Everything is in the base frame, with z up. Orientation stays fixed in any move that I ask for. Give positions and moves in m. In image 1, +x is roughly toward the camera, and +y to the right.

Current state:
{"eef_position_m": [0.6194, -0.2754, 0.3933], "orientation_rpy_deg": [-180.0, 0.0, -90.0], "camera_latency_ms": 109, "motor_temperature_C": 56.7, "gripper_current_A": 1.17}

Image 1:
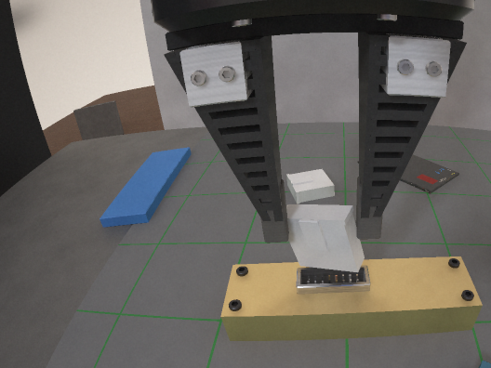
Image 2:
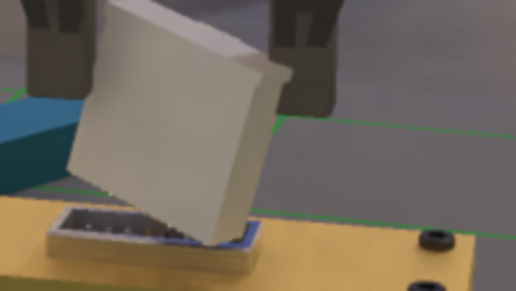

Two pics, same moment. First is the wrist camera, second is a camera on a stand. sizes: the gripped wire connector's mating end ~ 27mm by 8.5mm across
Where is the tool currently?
[0.6194, -0.2754, 0.3933]
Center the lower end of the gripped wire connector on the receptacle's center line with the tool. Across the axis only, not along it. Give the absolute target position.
[0.6227, -0.2751, 0.3933]
